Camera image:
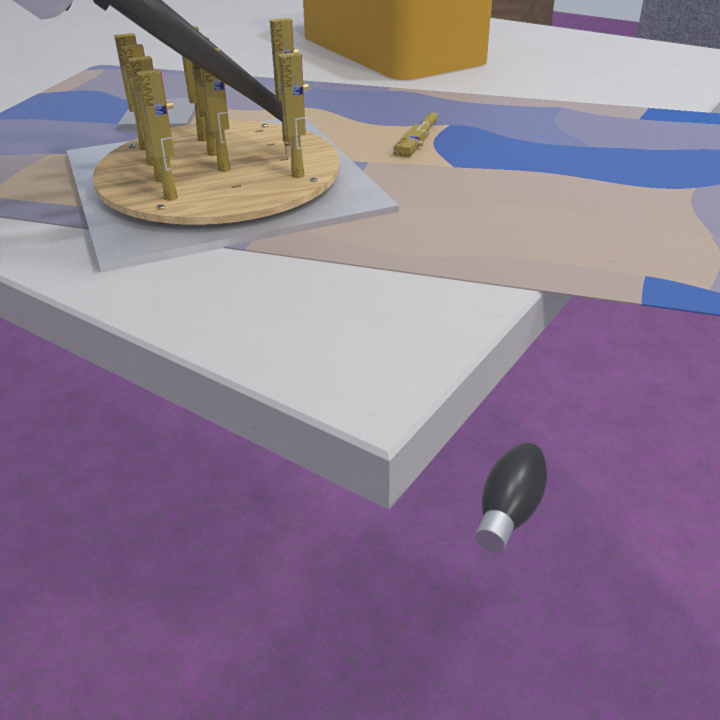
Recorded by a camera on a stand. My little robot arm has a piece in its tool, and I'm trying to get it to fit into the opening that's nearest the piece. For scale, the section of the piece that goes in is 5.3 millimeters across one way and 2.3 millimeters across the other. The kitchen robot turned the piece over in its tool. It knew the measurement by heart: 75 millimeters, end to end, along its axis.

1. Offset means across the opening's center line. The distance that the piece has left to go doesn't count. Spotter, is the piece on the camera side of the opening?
No

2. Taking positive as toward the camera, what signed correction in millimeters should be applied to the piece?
+3 mm

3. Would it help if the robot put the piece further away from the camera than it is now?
No

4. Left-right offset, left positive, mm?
-4 mm

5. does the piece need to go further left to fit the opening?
yes
